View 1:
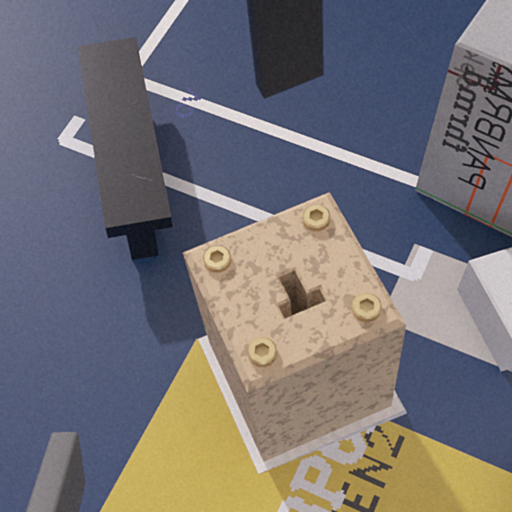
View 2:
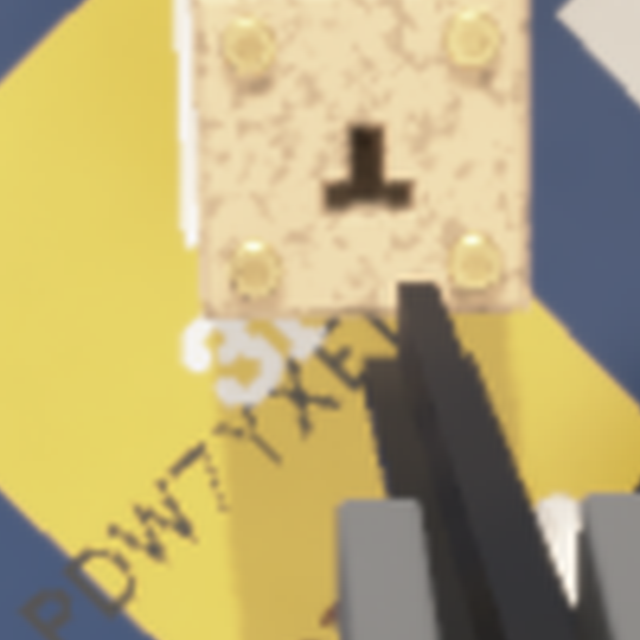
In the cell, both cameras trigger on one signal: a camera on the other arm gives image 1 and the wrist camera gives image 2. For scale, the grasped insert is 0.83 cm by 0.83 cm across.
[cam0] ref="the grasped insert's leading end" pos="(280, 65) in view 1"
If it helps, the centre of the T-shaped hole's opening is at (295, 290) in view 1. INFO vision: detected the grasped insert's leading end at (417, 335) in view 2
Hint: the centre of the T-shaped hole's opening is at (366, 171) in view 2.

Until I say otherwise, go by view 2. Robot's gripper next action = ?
It's lined up and straight, so push it straight in.
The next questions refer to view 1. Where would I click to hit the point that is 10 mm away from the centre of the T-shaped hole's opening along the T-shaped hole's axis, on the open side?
(294, 264)
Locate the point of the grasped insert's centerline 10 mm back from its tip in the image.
(276, 5)
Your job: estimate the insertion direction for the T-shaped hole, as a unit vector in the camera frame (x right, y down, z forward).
[0.11, 0.43, 0.89]
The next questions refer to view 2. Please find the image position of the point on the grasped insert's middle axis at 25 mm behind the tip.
(447, 428)
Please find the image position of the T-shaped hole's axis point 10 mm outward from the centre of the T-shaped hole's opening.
(372, 191)
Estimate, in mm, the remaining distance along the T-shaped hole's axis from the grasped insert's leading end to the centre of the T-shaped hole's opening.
62.1 mm
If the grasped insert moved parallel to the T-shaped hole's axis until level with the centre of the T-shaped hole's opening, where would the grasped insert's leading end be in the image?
(367, 172)
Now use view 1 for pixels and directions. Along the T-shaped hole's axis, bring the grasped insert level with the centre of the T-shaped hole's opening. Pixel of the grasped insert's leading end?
(296, 290)
